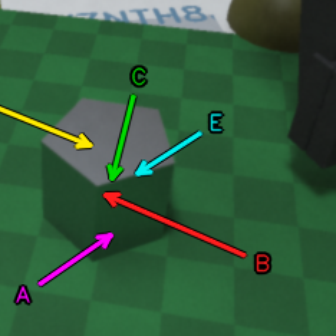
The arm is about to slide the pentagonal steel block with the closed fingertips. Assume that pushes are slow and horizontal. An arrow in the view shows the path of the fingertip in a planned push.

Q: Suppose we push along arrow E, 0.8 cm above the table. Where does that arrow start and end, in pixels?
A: From (199, 133) to (137, 173)

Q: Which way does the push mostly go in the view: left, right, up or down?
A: left

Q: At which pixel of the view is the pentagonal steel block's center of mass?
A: (107, 177)

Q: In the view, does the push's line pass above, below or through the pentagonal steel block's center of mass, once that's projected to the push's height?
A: Through it

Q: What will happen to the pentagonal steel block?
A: It slides along with almost no turn.
